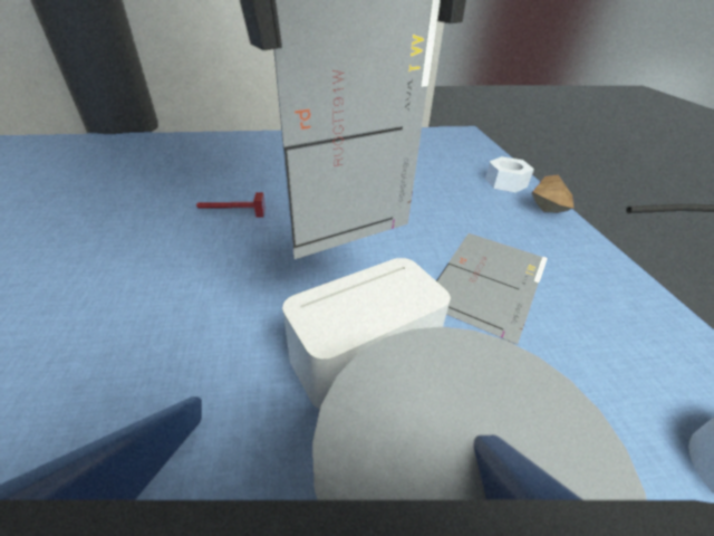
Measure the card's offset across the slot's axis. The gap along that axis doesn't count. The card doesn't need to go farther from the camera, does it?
No, it doesn't.
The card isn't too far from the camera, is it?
Yes, it is.
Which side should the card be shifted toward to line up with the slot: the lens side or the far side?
the lens side
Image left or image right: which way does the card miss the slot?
Image left
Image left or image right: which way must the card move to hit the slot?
Image right
